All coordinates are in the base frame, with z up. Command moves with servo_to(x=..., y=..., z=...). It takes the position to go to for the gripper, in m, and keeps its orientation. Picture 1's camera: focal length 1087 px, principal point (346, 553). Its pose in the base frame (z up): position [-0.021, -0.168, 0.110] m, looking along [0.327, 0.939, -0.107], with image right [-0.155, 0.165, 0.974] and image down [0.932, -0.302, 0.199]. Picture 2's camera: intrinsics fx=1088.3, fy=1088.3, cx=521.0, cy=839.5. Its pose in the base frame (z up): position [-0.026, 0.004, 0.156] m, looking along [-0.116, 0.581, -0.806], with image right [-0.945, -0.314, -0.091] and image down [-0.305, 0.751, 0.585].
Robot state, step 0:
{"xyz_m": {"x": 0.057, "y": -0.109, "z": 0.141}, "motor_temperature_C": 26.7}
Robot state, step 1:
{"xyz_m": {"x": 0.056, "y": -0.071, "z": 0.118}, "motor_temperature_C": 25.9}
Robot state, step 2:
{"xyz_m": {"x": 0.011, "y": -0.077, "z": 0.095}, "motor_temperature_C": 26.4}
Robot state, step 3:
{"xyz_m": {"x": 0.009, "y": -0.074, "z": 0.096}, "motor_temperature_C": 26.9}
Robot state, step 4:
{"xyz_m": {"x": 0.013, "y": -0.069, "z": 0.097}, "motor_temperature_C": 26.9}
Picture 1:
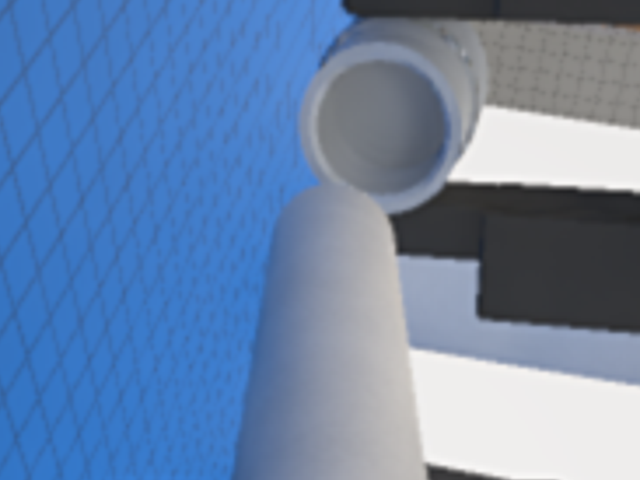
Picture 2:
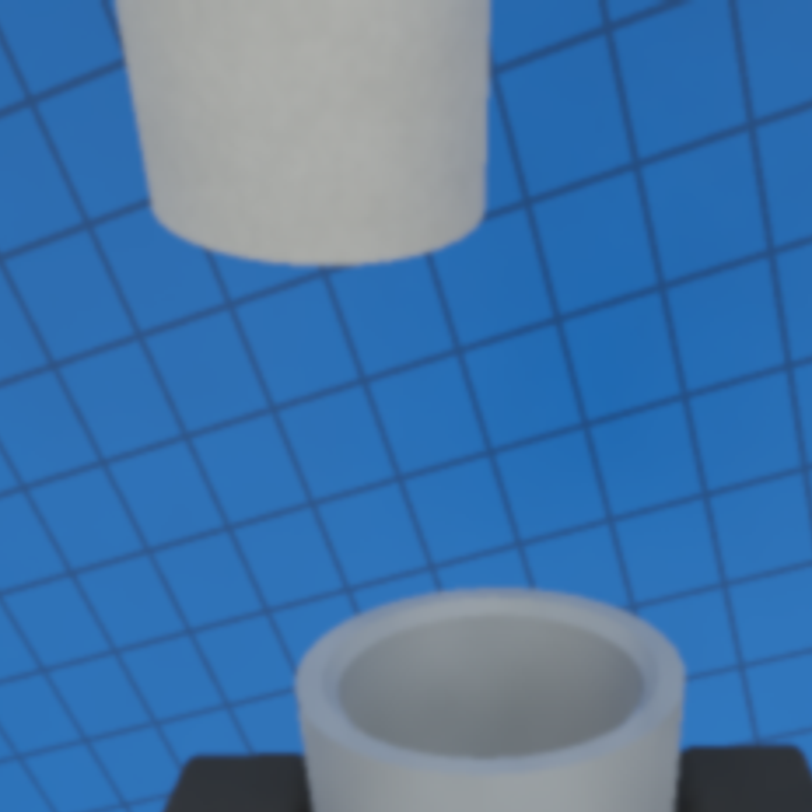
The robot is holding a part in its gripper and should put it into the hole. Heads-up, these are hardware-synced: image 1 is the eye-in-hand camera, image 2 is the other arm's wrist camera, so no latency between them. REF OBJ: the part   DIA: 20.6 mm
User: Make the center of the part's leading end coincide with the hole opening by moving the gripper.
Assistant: servo_to(x=-0.007, y=-0.042, z=0.098)
